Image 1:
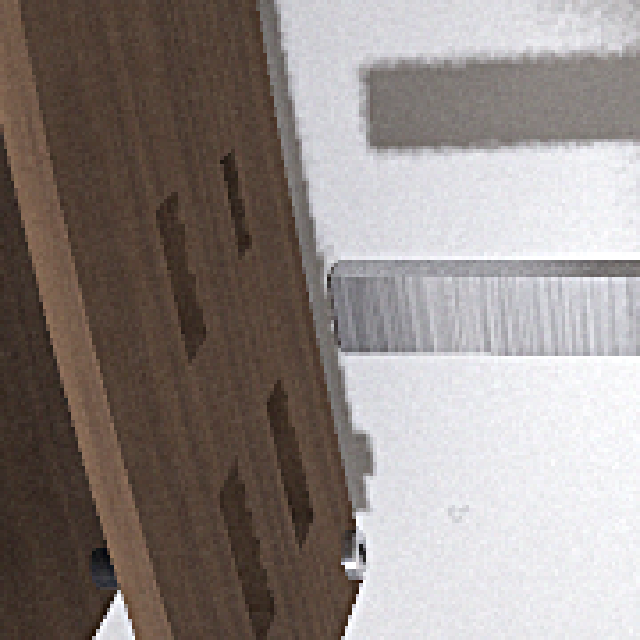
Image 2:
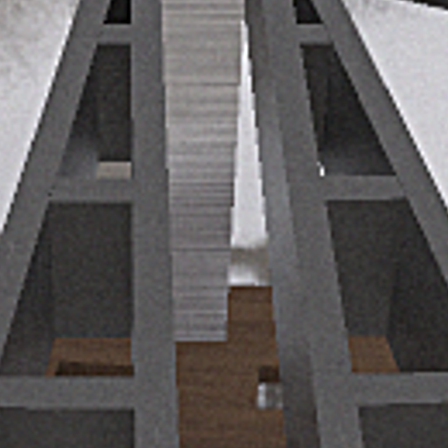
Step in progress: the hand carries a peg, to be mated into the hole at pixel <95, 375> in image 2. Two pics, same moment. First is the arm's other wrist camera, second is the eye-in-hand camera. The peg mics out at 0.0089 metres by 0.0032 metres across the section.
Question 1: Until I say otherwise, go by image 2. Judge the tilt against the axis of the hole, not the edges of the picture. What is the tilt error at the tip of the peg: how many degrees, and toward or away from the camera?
3° away from the camera

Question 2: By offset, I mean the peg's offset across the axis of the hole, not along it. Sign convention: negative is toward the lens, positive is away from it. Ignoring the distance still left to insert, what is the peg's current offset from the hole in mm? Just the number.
-2.6

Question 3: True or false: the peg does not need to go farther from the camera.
False

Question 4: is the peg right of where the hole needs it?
yes

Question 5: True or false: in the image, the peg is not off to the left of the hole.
True

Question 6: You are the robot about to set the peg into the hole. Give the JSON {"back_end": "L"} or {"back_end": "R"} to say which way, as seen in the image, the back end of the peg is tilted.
{"back_end": "R"}

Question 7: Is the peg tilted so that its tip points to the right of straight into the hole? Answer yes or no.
no

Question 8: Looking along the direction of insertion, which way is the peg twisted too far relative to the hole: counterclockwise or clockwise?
counterclockwise

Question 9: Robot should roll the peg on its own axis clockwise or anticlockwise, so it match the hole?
clockwise

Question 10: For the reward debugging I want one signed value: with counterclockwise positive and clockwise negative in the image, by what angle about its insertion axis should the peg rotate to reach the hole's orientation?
-10°
